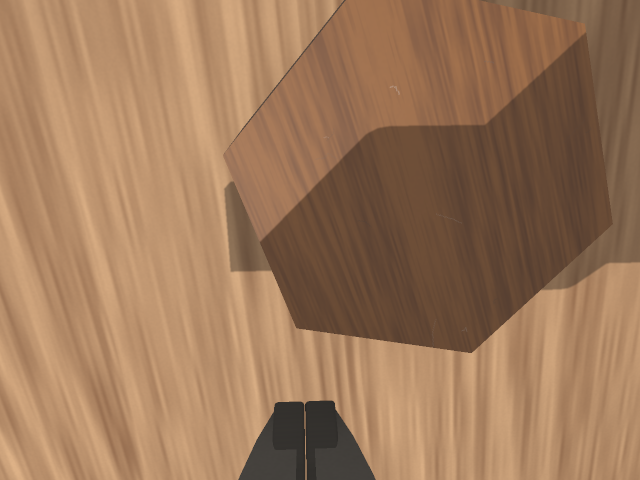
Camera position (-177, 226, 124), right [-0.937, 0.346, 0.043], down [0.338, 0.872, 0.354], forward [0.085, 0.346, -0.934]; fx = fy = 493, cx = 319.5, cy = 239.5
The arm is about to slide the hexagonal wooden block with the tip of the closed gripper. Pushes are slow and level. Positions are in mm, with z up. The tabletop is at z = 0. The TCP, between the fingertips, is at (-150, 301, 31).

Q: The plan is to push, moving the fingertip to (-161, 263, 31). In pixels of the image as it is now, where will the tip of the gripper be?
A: (293, 262)

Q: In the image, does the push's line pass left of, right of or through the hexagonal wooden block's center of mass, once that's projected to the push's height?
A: Left of it

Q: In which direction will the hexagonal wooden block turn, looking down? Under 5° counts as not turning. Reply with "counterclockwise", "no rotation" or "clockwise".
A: clockwise

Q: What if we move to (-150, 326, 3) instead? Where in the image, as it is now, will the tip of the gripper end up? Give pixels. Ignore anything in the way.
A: (332, 415)
